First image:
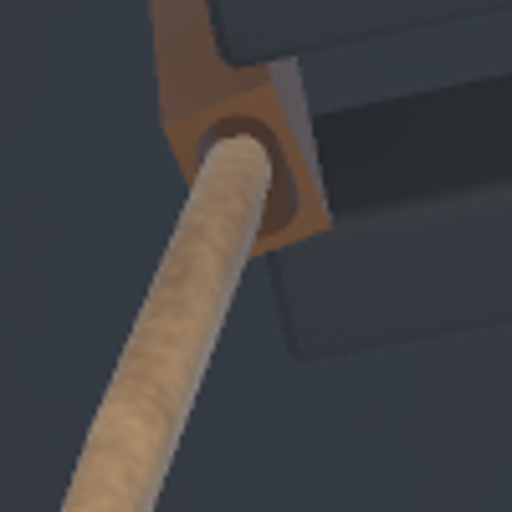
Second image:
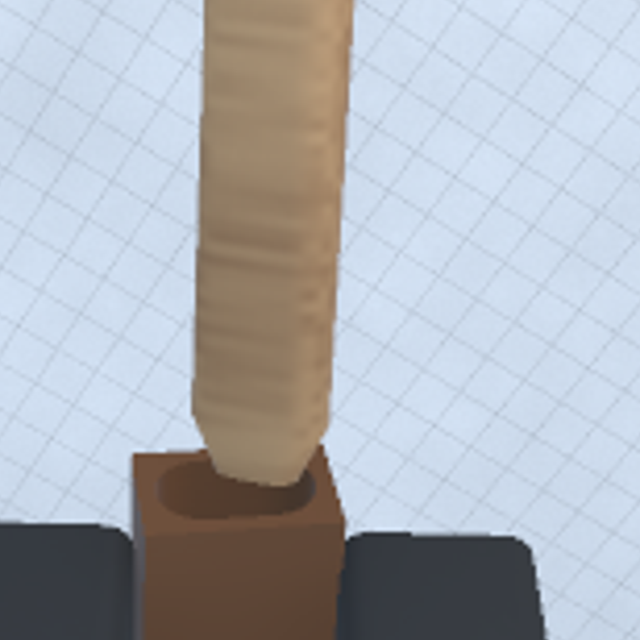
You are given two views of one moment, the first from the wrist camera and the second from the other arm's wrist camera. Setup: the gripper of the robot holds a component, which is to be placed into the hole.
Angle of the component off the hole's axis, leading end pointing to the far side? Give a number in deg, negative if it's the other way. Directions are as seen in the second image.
-15

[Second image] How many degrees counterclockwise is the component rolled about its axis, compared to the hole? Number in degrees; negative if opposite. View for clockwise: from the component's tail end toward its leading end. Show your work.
Across its leading end, its midline runs from (218, 465) to (296, 481)
Matched to the hole, that would run from (215, 474) to (298, 472)
So it's rolled about 32° clockwise
=> -32

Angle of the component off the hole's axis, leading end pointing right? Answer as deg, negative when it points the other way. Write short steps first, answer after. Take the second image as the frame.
Leading end at (257, 473)
30 mm back along its center line: (277, 28)
If it were straight, that would be at (275, 68)
The difference has a component of 1.2 px right
At about 16.45 px/mm, that's 1.2 / 16.45 = 0.1 mm
Its tail end leans asin(0.1 / 30) = 0° that way
=> 0

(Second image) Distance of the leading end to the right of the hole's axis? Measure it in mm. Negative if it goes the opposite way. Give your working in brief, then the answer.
Leading end at (257, 473), hole at (236, 487)
Gap along the axis ≈ 1.1 mm
Pushed straight in, it lands at (256, 485)
Its miss has a component of 20.5 px right
Scale that way ≈ 14.62 px/mm
Offset = 20.5 / 14.62 = 1.4 mm
=> +1.4
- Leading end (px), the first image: (242, 168)
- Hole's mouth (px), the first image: (248, 177)
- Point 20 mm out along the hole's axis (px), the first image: (266, 296)
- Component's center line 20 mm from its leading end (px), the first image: (190, 297)
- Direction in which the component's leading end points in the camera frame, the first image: [0.26, -0.59, 0.76]
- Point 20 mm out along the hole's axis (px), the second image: (245, 232)
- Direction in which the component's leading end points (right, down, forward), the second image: [-0.03, 0.91, 0.40]
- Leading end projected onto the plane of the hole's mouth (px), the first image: (241, 162)
